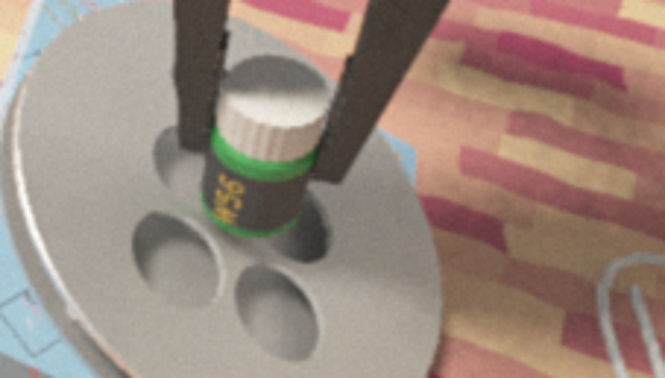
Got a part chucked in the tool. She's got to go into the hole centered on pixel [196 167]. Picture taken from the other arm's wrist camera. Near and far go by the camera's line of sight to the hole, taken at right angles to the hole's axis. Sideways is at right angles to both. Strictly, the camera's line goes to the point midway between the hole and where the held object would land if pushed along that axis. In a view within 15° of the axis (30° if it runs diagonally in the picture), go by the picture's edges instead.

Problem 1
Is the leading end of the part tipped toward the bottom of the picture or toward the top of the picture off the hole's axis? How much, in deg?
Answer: 24° down

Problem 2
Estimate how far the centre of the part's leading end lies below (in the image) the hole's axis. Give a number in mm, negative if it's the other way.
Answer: 15.9

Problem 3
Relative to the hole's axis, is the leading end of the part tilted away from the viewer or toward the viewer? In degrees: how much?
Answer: 11° away
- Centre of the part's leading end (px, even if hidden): (248, 203)
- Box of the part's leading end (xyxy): [206, 172, 290, 236]
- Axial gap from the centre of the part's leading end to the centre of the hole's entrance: 6.2 mm
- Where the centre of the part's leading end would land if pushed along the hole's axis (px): (234, 214)
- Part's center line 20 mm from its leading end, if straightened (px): (295, 168)
